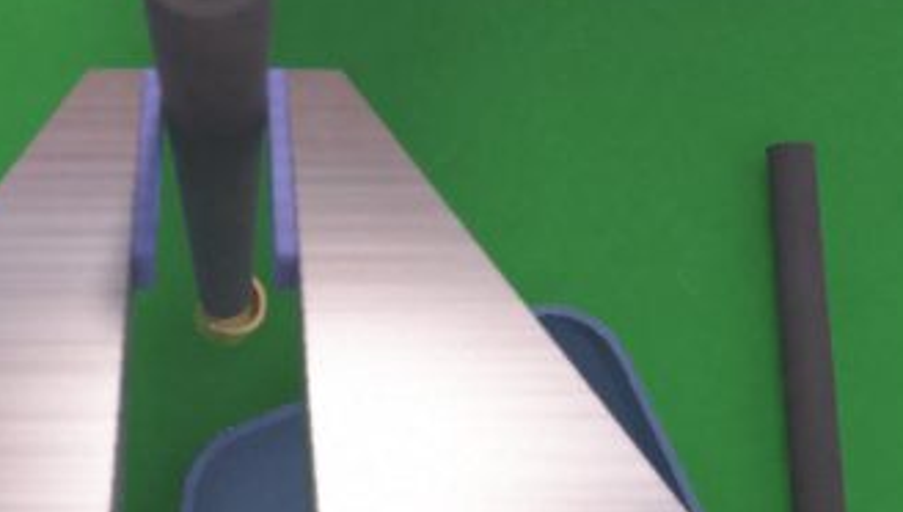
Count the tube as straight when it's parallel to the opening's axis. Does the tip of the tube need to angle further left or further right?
Further left
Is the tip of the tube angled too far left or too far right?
Too far right
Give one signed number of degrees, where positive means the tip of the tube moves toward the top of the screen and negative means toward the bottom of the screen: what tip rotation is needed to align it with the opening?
4
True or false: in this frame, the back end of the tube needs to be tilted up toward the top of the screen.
False
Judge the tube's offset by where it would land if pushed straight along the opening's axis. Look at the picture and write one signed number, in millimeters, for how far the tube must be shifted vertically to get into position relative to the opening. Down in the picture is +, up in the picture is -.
+1 mm
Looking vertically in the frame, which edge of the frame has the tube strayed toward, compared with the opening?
The top edge
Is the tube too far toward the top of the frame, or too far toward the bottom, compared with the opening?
Too far toward the top
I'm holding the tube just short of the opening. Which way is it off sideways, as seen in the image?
Left.
